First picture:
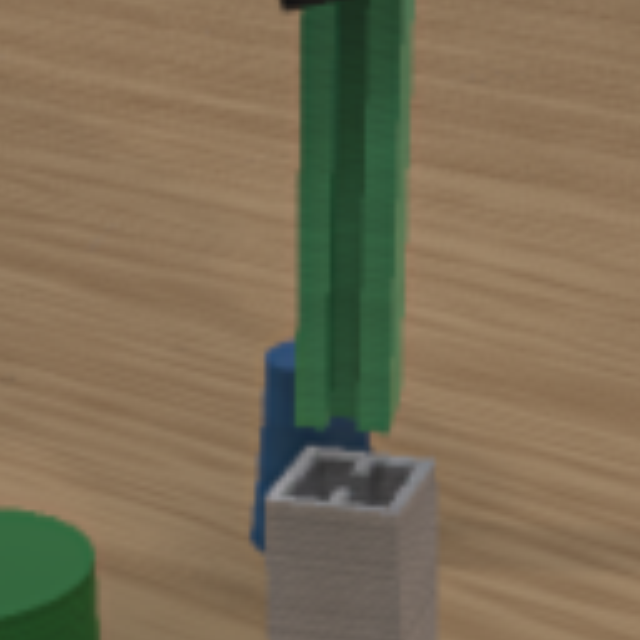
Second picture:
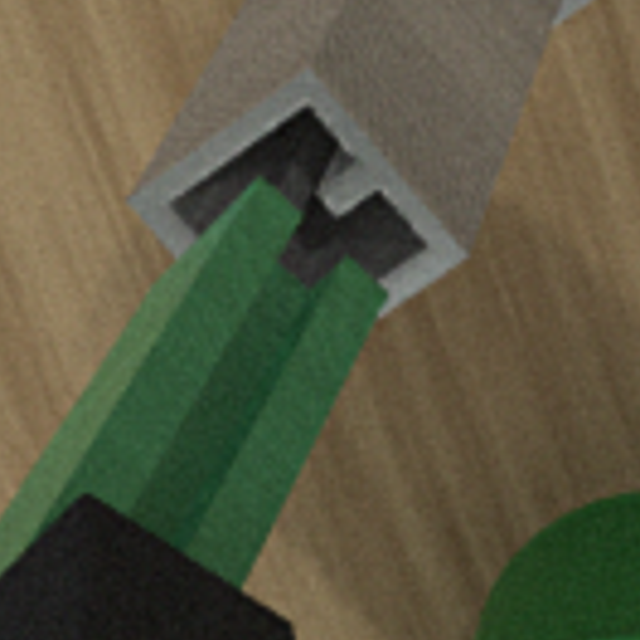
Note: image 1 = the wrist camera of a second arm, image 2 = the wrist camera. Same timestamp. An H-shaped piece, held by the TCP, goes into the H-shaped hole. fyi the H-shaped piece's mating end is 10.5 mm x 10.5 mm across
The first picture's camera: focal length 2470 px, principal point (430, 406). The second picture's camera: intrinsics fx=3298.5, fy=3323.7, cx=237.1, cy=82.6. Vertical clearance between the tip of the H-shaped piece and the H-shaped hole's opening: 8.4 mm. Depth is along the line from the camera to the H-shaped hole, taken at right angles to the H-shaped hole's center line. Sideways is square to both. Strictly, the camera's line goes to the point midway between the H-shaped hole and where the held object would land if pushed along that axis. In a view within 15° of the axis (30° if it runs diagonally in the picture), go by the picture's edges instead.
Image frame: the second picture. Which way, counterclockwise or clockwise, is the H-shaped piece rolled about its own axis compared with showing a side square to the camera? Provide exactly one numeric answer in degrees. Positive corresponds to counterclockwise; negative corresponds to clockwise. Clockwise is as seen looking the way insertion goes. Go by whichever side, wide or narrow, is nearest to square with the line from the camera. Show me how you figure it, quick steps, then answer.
Across its tip, its midline runs from (205, 231) to (333, 347)
Square to the camera, that would run from (195, 245) to (344, 333)
So it's rolled about 13° clockwise
Final answer: -13
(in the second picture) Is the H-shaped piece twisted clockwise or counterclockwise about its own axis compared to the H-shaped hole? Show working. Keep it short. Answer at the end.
Across its tip, its midline runs from (205, 231) to (333, 347)
Matched to the H-shaped hole, that would run from (215, 223) to (324, 355)
So it's rolled about 9° counterclockwise
Final answer: Counterclockwise
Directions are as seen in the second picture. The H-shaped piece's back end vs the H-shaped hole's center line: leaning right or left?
Left
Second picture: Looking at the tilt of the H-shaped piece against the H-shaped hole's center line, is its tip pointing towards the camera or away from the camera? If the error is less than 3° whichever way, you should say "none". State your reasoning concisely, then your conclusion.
If it were straight, the H-shaped piece would be seen about 30° from end-on
It's seen about 29° from end-on
Its back end leans 30 - 29 = 1° towards the camera, so its tip points away from the camera
Final answer: none
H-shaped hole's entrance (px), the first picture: (351, 479)
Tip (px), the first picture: (348, 411)
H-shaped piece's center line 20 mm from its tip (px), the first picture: (352, 244)
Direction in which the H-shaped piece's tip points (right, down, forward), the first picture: [-0.04, 0.92, 0.39]
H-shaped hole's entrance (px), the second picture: (295, 228)
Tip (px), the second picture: (269, 289)
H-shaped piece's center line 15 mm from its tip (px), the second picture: (205, 400)
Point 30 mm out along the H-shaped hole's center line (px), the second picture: (181, 467)
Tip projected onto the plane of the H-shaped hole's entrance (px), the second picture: (298, 229)
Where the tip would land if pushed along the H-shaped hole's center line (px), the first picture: (350, 479)
